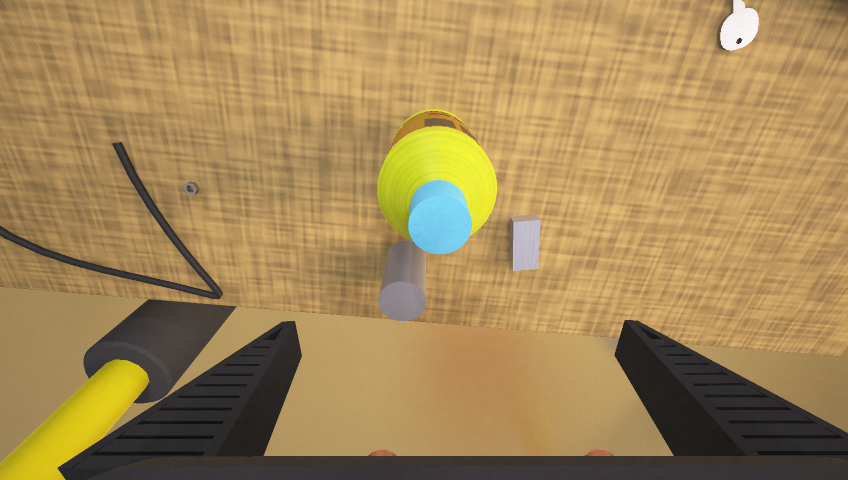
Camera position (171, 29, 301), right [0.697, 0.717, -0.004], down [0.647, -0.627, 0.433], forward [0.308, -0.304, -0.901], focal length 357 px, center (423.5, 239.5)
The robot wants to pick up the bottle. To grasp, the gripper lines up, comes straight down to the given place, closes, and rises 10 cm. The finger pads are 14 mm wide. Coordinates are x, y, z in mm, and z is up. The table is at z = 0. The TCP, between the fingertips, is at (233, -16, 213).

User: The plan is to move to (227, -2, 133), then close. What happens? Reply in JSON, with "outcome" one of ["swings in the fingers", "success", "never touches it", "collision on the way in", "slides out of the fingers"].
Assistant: {"outcome": "success"}

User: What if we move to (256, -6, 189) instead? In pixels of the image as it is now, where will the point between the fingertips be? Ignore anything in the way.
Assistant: (512, 316)

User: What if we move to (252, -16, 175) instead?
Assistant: (482, 304)
